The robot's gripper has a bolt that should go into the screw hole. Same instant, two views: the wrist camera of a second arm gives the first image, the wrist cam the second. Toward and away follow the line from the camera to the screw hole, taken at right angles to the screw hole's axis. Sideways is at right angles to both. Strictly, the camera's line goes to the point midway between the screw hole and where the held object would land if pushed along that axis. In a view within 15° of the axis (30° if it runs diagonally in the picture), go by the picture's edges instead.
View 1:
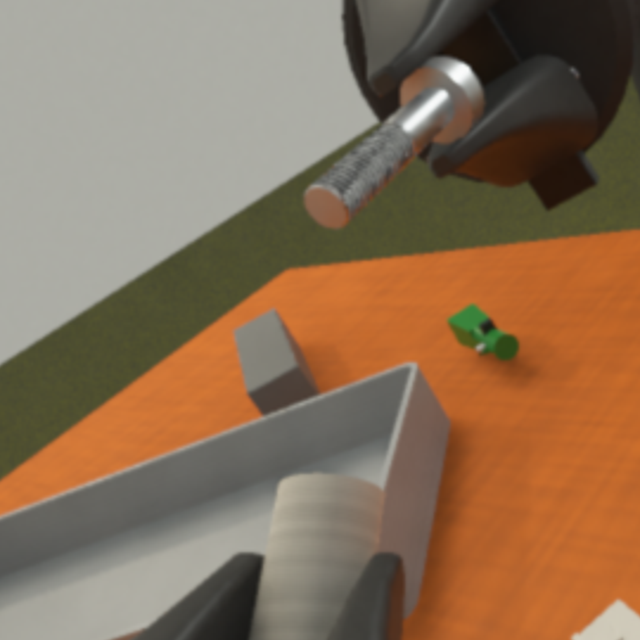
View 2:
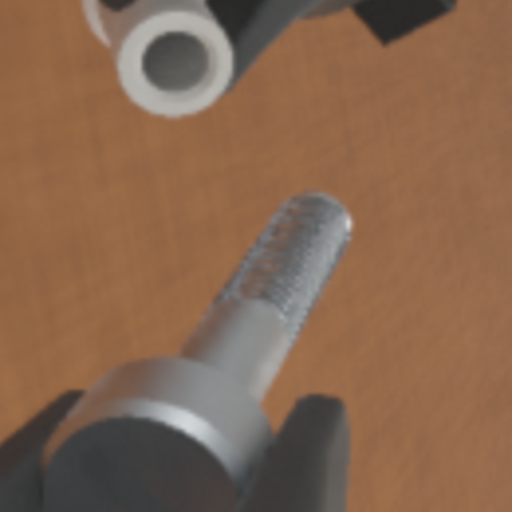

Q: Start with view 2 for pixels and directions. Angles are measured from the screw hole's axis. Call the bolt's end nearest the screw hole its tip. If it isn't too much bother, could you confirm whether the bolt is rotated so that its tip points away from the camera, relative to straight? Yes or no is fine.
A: Yes
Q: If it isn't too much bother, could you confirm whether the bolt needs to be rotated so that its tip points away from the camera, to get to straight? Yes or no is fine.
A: No
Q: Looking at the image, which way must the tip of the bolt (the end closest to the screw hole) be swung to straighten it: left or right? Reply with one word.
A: left
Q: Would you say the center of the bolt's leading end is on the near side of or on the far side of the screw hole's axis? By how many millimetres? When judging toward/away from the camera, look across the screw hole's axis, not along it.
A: Far side, 6 mm
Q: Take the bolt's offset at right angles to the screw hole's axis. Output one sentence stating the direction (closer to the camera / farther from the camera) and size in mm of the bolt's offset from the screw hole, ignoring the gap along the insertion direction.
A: The bolt is 6 mm farther from the camera.
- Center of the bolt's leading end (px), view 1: (325, 208)
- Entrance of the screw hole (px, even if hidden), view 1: (332, 490)
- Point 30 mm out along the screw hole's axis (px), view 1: (362, 301)
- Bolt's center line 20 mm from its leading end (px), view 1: (386, 152)
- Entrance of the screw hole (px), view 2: (176, 64)
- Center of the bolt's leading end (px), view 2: (314, 225)
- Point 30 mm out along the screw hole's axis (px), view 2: (216, 146)
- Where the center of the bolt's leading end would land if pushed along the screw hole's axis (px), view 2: (234, 87)
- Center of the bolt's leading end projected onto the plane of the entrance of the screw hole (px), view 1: (271, 483)
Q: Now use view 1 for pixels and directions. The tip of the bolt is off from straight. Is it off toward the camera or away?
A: toward
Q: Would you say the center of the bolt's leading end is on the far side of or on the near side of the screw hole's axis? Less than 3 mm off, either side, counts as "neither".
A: neither
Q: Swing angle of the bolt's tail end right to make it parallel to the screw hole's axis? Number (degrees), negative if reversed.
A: -23
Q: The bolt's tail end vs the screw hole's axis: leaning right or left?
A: Right
